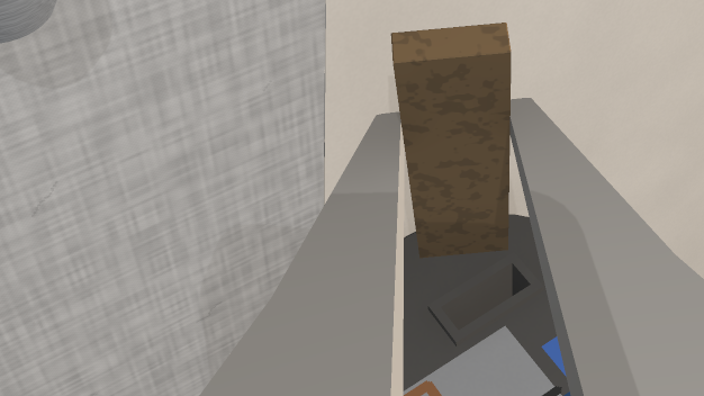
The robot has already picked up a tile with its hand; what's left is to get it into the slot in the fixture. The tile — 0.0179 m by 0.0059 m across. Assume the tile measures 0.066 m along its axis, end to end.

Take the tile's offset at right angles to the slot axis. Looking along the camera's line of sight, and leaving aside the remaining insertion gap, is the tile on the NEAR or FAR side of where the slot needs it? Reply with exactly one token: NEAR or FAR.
FAR
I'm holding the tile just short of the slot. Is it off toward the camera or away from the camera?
It's off away from the camera.
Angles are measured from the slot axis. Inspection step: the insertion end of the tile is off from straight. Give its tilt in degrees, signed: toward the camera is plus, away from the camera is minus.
-6°
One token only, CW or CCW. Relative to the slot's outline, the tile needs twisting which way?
CCW
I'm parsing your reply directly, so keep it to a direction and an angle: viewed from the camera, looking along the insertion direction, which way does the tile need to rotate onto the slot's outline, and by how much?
counterclockwise 30°
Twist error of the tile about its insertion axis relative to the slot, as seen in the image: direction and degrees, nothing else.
clockwise 30°
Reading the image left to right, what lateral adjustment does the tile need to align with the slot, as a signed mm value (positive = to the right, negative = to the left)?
+4.2 mm
